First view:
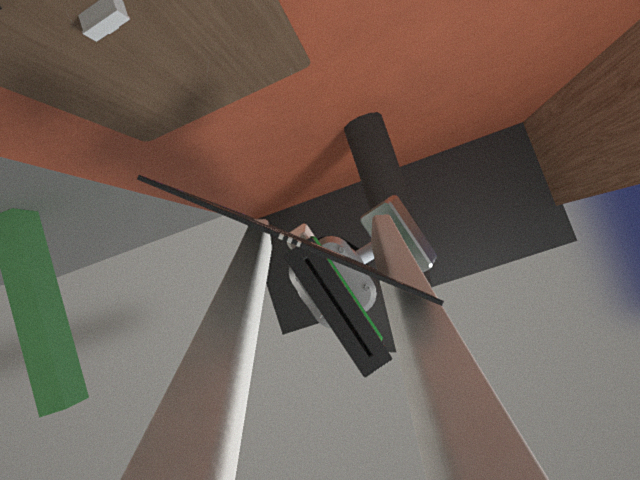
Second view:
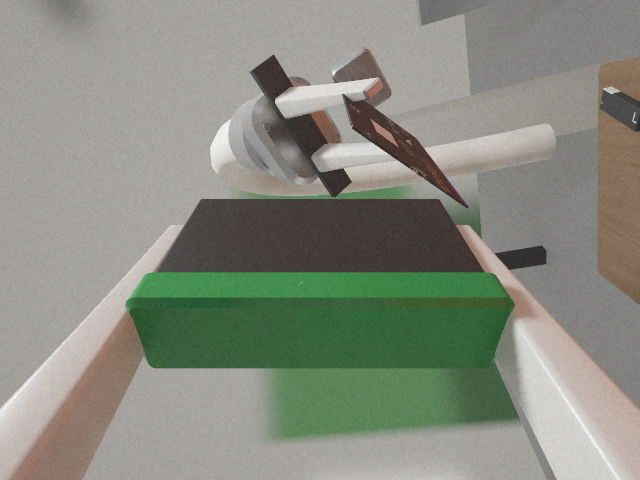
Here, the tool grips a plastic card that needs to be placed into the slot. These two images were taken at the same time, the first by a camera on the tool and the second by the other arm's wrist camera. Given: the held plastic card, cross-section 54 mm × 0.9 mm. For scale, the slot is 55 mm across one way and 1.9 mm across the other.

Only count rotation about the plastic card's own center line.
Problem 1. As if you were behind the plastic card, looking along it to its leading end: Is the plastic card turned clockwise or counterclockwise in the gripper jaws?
clockwise
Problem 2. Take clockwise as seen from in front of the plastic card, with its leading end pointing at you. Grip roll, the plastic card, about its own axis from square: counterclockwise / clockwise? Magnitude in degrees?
counterclockwise, 25°
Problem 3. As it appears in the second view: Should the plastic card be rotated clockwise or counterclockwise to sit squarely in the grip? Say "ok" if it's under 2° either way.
clockwise
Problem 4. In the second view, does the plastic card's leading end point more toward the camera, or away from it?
toward
